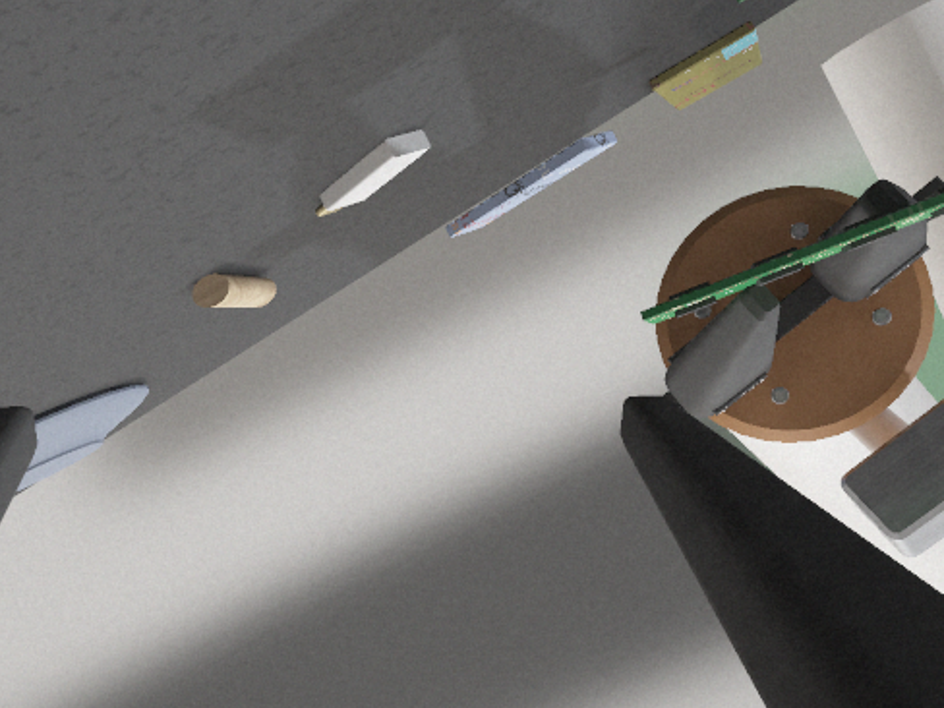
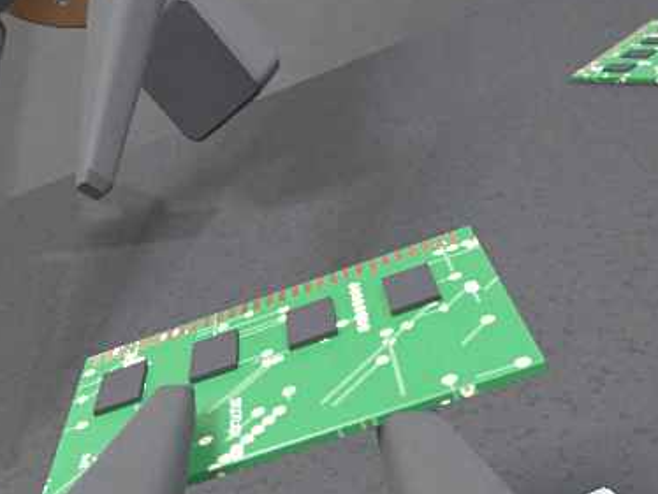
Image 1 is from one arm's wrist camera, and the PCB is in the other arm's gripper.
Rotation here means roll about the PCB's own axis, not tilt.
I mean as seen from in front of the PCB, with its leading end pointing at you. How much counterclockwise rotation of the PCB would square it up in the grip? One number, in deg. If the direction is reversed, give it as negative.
19
